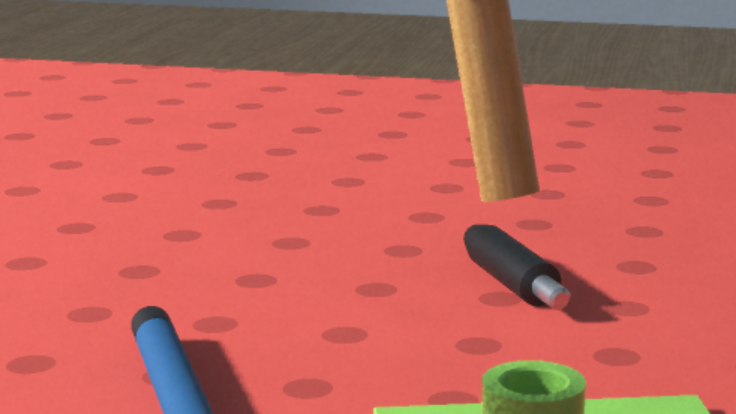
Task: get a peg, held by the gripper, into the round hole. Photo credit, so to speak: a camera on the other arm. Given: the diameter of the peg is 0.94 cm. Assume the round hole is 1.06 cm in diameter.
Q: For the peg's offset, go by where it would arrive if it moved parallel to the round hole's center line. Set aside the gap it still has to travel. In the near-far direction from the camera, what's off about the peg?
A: It's too far from the camera.
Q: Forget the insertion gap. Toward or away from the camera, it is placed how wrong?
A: Too far away from the camera
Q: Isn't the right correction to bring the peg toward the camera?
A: Yes
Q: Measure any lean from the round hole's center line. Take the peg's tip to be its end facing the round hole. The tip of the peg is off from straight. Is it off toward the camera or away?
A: toward
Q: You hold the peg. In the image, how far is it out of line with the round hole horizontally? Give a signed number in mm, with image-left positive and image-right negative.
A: +4.7 mm
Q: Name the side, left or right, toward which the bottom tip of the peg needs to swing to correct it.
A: left
